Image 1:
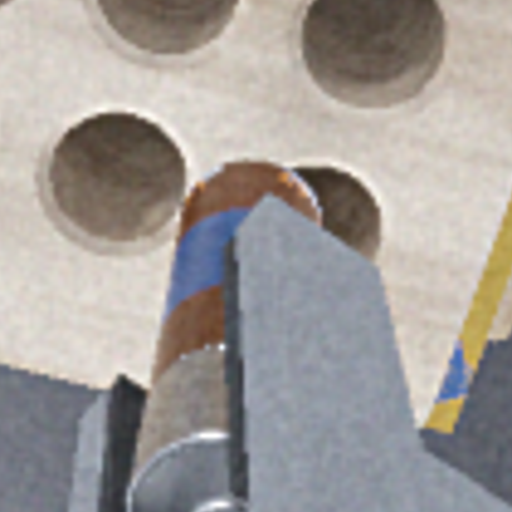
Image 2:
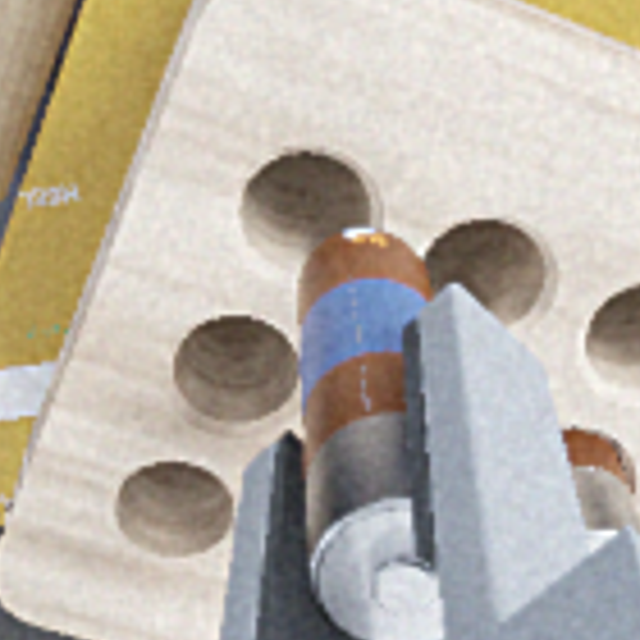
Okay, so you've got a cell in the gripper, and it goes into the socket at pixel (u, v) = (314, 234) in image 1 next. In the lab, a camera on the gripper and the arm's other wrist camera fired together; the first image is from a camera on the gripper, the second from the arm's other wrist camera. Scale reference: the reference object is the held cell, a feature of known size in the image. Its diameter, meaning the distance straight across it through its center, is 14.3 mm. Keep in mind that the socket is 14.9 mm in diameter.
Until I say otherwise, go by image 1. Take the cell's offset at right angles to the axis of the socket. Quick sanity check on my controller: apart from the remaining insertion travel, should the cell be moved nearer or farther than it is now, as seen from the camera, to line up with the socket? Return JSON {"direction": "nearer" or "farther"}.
{"direction": "farther"}
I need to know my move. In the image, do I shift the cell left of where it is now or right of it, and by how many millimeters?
Right of it, 6.6 mm
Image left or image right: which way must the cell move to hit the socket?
Image right
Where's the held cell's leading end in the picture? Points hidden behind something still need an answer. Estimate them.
(250, 222)
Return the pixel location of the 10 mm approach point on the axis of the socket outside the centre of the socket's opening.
(315, 274)
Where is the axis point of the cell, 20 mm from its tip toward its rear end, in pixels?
(242, 317)
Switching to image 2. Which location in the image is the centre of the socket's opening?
(305, 218)
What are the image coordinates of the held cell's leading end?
(362, 287)
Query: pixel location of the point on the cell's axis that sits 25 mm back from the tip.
(379, 408)
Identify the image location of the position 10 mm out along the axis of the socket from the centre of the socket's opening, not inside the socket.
(306, 258)
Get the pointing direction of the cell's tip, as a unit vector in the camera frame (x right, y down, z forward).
[-0.06, -0.43, 0.90]
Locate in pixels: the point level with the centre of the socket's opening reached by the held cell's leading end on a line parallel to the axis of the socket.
(359, 259)
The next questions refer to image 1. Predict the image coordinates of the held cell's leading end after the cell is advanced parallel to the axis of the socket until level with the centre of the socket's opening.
(252, 196)
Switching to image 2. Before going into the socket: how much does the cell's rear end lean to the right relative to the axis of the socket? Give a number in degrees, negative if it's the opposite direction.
1
